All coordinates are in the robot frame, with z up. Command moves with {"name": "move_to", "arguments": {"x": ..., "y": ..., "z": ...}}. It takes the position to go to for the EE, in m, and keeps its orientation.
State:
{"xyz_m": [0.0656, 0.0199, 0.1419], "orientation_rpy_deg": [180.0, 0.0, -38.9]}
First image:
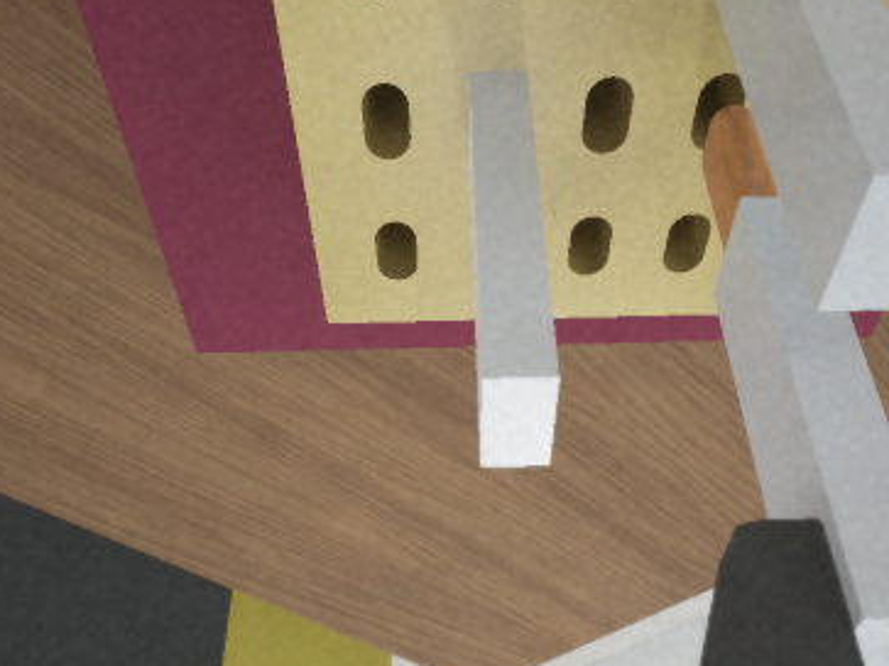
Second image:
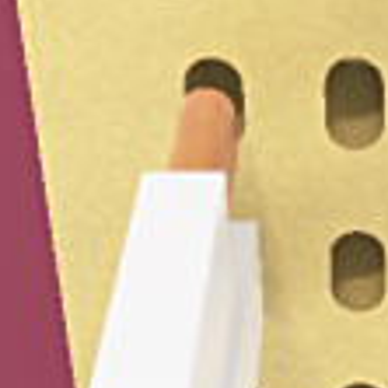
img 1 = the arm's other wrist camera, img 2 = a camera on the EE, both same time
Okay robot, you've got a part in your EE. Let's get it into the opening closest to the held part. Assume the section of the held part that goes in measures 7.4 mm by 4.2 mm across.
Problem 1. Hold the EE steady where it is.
{"name": "move_to", "arguments": {"x": 0.0656, "y": 0.0199, "z": 0.1419}}
